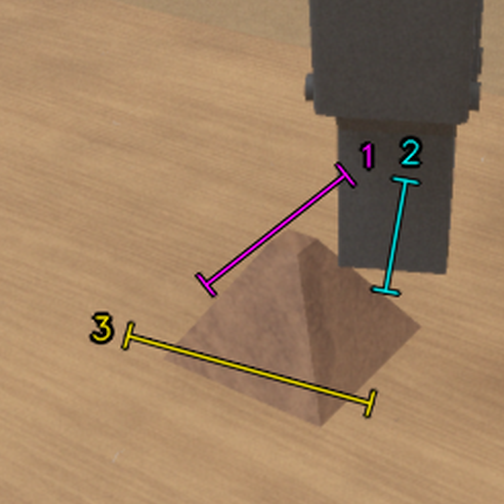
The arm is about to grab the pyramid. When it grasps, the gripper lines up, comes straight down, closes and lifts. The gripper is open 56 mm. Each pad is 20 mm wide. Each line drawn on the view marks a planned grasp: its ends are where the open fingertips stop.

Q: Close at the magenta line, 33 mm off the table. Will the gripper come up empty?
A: Yes
